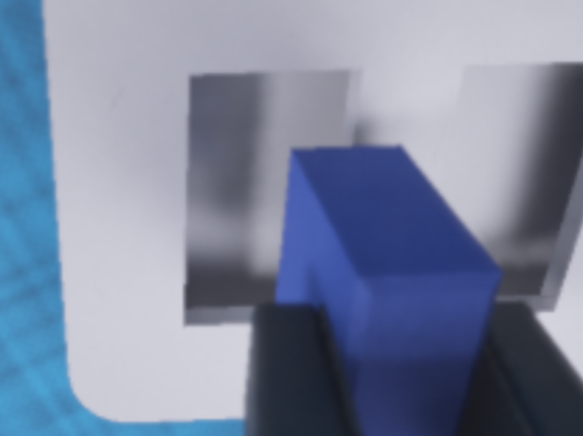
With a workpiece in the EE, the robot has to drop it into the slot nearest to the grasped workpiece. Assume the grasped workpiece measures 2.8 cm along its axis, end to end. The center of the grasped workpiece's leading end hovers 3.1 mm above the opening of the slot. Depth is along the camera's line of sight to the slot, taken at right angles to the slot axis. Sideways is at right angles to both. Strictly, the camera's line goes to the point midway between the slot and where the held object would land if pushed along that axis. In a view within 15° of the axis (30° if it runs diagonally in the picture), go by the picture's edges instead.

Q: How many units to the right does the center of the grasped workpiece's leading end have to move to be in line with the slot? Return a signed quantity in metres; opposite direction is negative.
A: -0.0045

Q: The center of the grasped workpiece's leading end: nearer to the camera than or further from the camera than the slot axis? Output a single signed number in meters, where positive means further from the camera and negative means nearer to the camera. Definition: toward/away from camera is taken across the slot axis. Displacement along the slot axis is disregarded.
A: 0.0058

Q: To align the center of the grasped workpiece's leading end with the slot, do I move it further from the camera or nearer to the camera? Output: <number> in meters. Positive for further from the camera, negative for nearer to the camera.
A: -0.0058

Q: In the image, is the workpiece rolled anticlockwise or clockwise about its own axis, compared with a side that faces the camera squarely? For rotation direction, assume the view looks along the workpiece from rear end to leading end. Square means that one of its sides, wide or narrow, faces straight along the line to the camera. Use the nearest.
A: clockwise
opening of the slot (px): [264, 209]
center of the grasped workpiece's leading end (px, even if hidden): [329, 246]
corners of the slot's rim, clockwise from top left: [188, 74], [363, 68], [327, 321], [182, 327]
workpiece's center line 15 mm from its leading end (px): [365, 318]
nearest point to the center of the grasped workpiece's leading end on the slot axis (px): [269, 221]
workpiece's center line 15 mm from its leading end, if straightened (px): [365, 318]
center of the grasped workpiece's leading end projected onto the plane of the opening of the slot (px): [323, 233]
